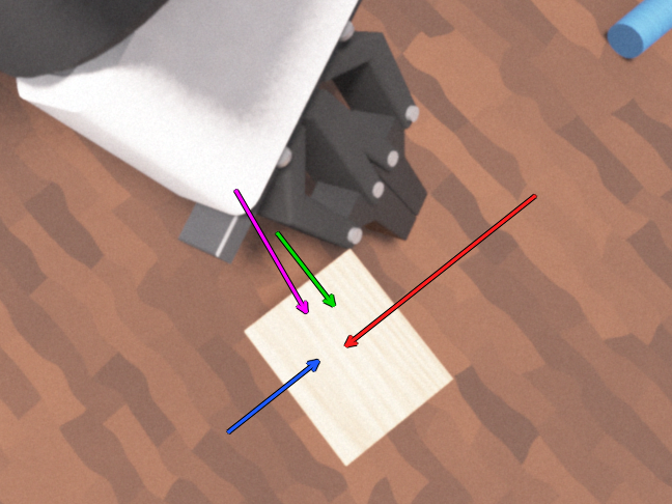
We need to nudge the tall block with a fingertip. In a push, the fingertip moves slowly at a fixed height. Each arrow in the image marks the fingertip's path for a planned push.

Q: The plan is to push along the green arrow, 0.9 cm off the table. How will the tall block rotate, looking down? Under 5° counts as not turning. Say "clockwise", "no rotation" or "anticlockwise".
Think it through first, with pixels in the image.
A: The push goes from (277, 233) to (333, 304).
In the image, it goes mostly down.
The center of mass is at (329, 343). Projected to the push's height, it's at (319, 338).
The push's line passes right of the center of mass.
Pushing down, right of the center of mass, turns it clockwise.
Answer: clockwise
